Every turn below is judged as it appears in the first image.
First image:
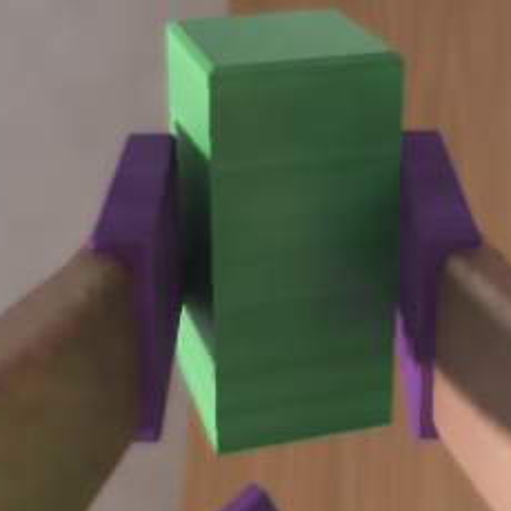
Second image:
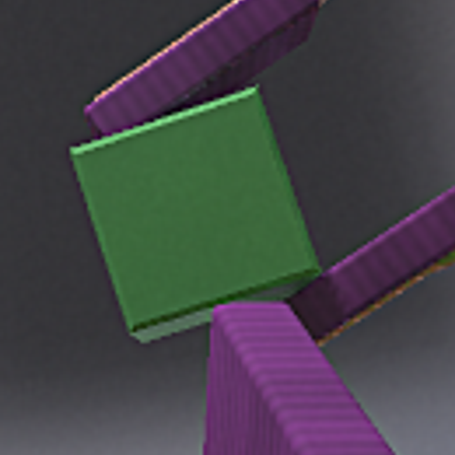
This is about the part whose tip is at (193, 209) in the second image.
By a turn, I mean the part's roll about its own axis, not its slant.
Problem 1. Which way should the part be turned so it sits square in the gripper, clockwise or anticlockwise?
Clockwise

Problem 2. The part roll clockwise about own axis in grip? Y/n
No
